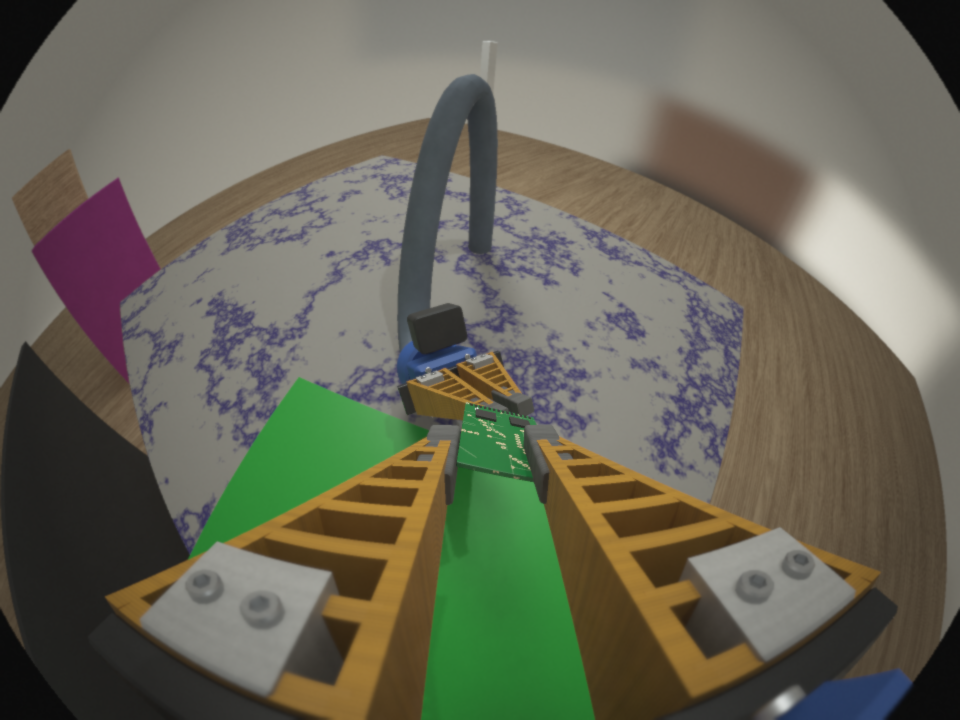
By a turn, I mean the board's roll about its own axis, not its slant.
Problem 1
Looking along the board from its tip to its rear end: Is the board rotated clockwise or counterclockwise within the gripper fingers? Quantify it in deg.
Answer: counterclockwise, 14°
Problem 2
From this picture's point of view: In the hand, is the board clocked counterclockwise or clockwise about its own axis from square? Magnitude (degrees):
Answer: clockwise, 14°
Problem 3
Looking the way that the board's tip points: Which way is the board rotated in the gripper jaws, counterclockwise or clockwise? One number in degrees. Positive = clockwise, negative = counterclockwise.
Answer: 14
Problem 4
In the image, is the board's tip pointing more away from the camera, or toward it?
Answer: away
